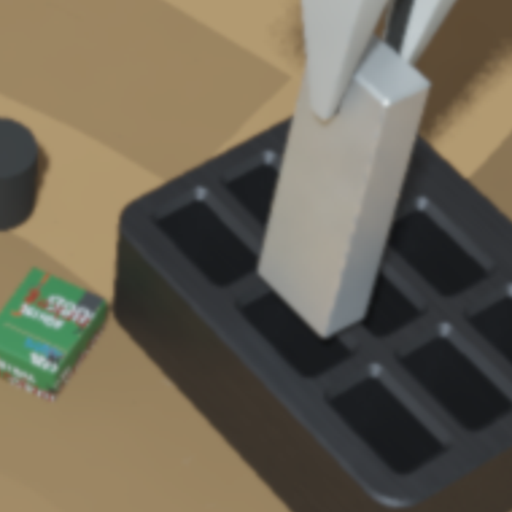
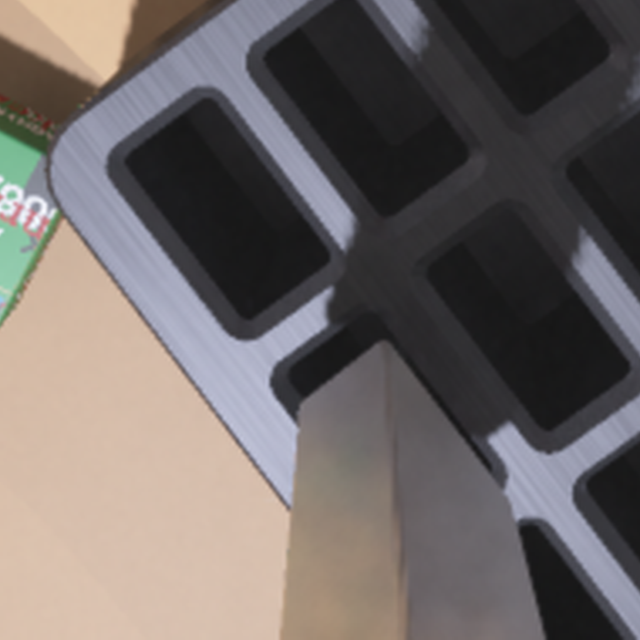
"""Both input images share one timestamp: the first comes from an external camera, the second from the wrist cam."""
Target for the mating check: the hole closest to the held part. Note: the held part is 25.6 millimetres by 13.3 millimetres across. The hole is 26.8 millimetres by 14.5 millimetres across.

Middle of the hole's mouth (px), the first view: (296, 325)
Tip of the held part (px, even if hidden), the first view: (310, 295)
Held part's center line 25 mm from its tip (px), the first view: (328, 223)
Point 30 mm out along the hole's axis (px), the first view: (310, 246)
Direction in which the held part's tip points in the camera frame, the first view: [-0.08, 0.63, 0.77]
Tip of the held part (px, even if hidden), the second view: (405, 453)
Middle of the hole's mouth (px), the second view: (388, 429)
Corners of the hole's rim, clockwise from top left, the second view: (280, 379), (371, 312), (497, 479), (406, 544)
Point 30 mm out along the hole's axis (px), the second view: (379, 570)
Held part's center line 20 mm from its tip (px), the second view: (413, 539)
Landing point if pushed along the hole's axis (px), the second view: (406, 415)
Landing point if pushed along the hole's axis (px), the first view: (305, 320)
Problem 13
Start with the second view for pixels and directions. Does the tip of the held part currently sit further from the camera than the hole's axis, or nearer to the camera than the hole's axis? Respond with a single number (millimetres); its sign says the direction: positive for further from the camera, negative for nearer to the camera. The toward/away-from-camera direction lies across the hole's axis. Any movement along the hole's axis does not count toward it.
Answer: -1.9
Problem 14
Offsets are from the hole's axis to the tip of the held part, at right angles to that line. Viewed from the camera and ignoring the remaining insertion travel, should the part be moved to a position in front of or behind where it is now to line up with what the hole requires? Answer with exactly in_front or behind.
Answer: behind
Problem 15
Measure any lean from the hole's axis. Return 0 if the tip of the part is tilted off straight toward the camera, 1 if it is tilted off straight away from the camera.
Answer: 1
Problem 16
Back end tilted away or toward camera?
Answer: toward
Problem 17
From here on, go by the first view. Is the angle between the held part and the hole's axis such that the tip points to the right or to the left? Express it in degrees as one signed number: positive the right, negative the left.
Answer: -3
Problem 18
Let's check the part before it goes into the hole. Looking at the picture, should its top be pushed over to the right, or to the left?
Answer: Left
